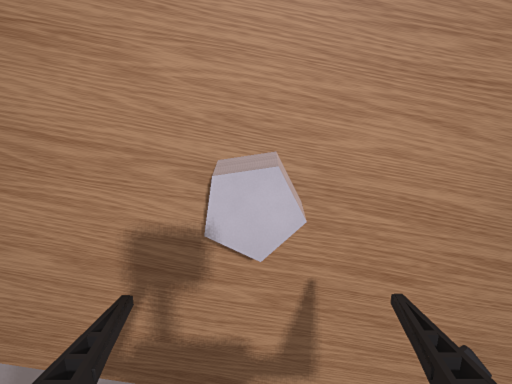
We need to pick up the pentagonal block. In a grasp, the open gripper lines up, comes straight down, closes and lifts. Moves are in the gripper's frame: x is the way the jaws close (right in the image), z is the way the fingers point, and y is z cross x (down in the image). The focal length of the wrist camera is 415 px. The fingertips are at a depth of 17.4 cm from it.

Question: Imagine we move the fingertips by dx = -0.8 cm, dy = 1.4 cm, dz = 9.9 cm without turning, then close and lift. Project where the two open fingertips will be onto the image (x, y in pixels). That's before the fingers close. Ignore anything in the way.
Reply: (166, 230) and (331, 229)

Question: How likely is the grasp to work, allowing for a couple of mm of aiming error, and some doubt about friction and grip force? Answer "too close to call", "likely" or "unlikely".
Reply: too close to call
